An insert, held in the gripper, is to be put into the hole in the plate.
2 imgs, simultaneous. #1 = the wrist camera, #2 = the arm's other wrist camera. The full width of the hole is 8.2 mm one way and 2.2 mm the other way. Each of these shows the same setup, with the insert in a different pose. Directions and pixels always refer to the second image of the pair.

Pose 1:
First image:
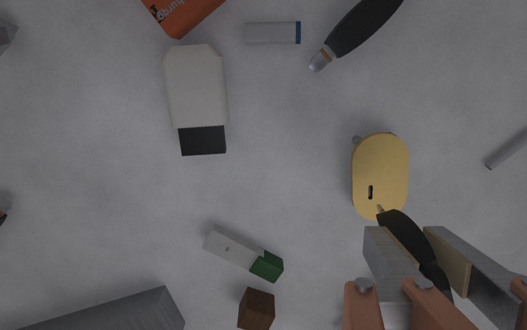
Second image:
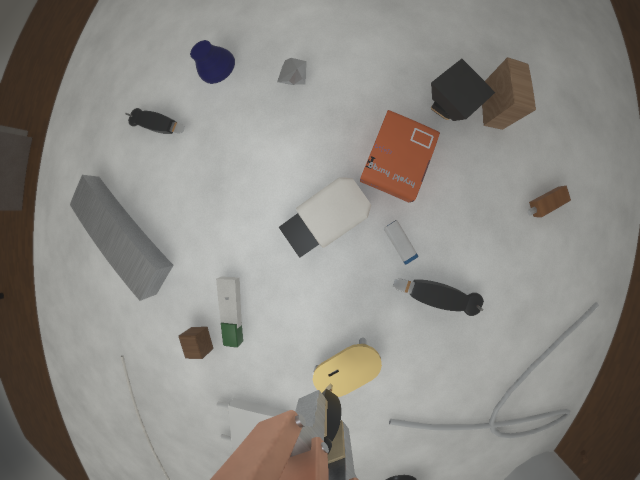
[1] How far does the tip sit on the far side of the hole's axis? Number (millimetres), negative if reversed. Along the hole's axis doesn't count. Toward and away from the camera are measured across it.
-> 0

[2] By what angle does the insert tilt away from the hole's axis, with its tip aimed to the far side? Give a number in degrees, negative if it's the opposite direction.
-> 2

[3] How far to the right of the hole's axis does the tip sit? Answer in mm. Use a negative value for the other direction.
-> -2

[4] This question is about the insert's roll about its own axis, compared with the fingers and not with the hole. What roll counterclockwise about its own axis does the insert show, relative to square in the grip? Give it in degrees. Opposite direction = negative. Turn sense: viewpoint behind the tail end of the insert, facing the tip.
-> 21

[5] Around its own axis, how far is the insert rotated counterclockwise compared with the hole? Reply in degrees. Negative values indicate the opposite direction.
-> 15

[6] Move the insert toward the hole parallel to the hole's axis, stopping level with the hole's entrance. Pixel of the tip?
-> x=330, y=372

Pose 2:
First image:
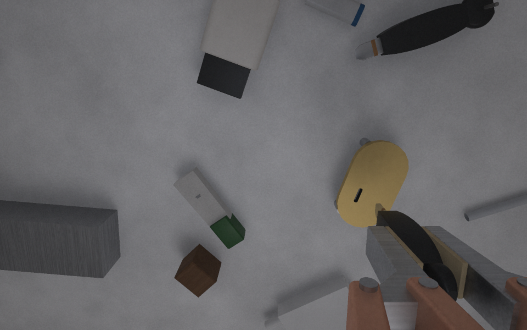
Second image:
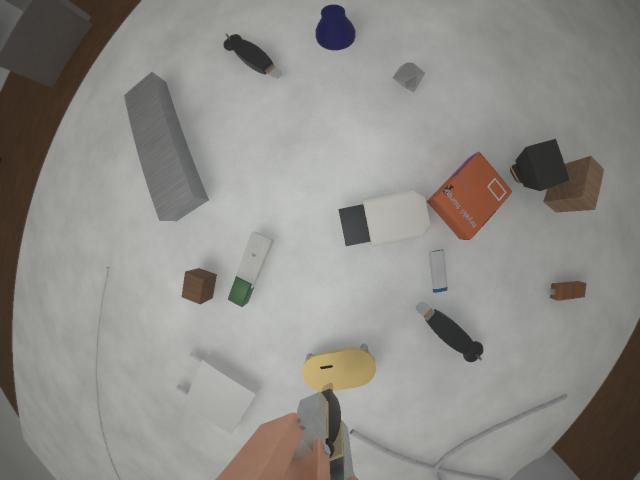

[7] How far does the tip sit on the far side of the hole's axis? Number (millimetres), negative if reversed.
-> 4

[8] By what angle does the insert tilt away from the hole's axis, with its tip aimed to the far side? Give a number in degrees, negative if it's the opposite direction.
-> -2

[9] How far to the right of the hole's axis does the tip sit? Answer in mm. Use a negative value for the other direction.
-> 3

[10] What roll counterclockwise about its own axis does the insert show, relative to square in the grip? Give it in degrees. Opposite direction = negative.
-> 0

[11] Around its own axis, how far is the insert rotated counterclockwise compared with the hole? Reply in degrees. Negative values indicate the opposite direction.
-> 18

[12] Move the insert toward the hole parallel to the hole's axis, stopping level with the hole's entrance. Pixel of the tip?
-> x=330, y=372

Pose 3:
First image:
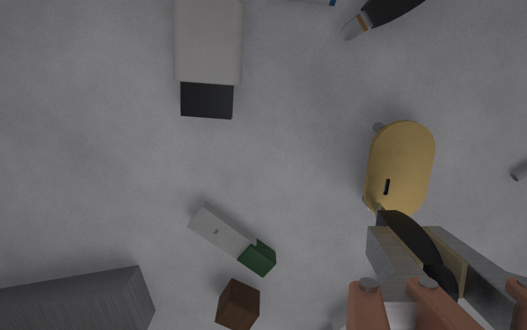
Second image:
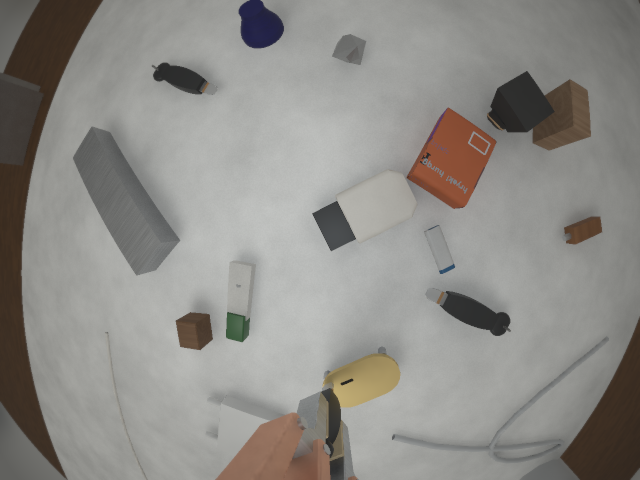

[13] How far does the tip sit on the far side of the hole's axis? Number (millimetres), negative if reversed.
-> 2

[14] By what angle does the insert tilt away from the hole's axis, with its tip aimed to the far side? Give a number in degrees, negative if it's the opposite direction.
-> -1

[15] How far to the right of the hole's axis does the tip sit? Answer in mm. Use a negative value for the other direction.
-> -11

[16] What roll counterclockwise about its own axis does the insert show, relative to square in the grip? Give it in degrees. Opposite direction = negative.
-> 0

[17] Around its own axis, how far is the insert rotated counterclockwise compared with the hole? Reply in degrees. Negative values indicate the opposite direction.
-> 2

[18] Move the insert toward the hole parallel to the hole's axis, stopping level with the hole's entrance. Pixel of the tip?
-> x=328, y=383

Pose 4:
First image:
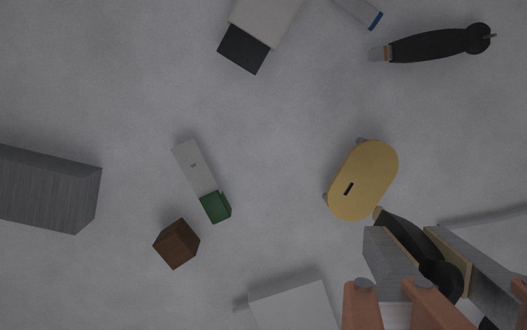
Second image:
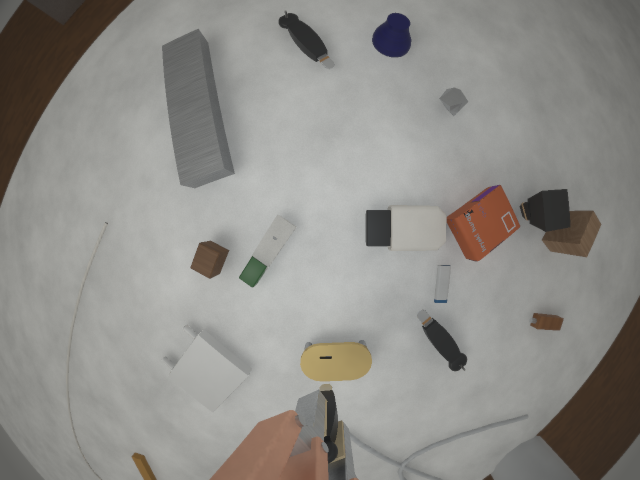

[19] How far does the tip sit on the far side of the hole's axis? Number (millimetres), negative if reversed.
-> 6

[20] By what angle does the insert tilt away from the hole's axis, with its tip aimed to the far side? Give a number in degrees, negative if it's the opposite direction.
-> 0

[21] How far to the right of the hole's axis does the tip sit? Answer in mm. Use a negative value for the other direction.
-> 0

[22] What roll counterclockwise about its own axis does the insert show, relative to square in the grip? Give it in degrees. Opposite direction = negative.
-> -23

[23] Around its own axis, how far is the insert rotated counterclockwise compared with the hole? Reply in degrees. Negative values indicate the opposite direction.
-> 6

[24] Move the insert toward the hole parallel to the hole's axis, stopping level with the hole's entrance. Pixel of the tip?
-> x=326, y=365

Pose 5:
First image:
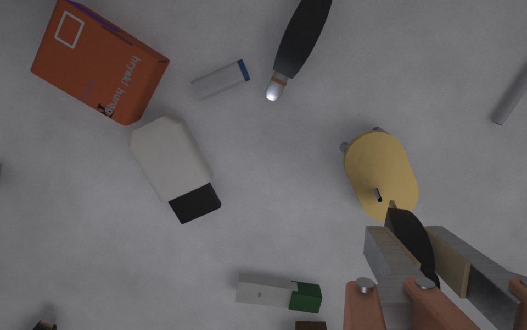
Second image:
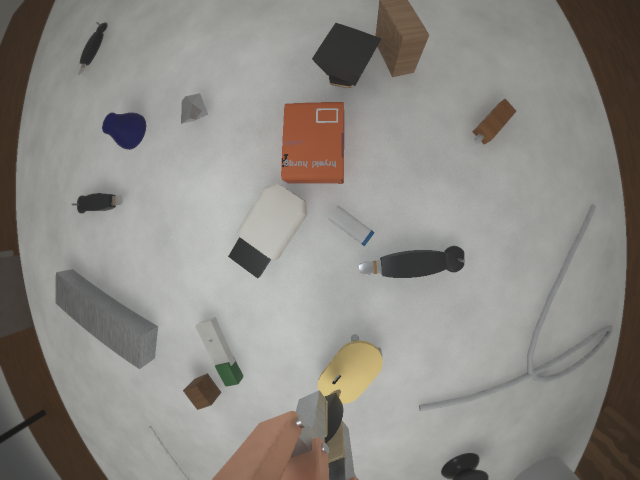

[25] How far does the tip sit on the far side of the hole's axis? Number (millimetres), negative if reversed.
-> 4

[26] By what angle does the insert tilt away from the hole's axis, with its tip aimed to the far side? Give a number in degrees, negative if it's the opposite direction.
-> 6

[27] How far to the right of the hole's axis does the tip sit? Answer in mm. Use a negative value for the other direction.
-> 1

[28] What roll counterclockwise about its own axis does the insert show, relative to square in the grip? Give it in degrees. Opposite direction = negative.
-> -2

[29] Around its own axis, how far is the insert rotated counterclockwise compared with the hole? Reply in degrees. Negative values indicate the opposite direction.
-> -29

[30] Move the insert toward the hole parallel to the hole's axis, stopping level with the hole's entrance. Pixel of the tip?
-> x=337, y=384
